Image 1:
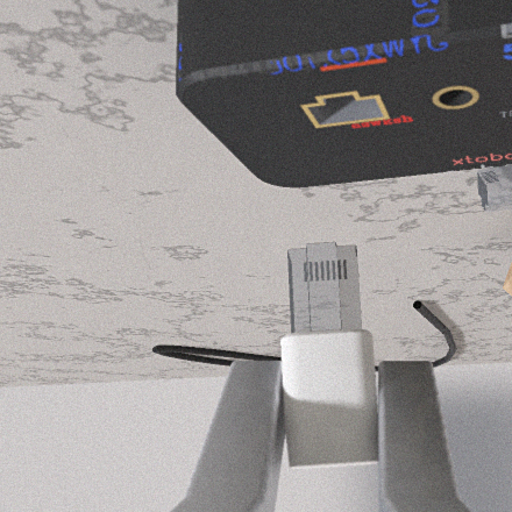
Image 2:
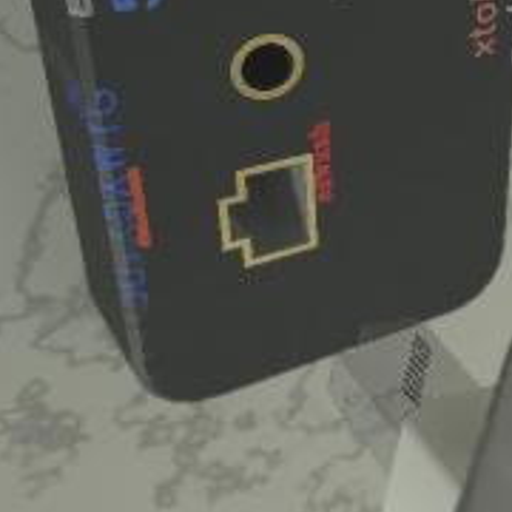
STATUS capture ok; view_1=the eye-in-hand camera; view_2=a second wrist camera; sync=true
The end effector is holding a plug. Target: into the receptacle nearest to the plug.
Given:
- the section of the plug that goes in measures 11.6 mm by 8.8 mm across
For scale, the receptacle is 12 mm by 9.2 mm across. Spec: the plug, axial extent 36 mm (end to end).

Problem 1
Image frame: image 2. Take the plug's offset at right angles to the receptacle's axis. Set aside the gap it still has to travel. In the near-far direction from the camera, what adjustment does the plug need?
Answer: Move it nearer the camera.

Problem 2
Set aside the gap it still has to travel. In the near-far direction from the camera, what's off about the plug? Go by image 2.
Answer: It's too far from the camera.

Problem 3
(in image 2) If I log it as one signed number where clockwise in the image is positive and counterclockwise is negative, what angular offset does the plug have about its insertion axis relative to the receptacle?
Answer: 13°

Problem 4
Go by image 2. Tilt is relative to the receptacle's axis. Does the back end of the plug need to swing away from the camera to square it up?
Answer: Yes

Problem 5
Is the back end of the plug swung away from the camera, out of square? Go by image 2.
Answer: No
